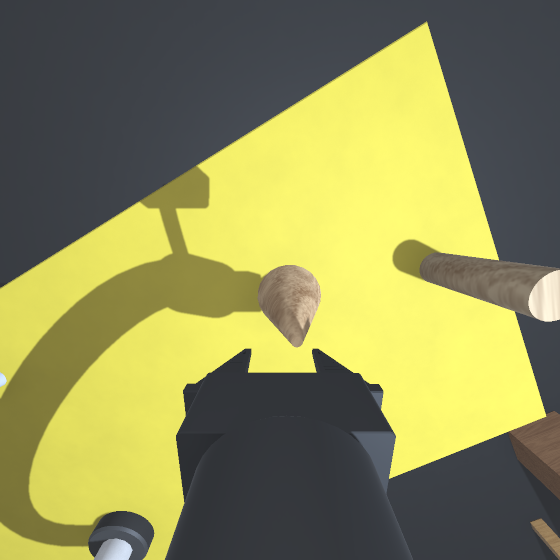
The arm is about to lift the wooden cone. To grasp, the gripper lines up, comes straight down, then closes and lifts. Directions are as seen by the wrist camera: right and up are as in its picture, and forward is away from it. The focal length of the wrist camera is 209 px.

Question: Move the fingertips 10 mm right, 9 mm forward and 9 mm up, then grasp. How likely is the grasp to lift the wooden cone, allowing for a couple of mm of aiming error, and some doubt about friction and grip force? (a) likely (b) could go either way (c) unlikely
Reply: b
